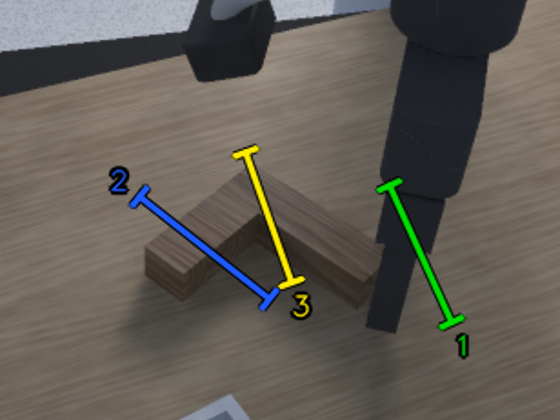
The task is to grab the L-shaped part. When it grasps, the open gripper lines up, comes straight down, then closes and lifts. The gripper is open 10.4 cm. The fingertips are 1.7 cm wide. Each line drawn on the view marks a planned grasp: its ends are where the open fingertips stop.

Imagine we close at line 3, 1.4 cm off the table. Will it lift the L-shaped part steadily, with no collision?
Yes.
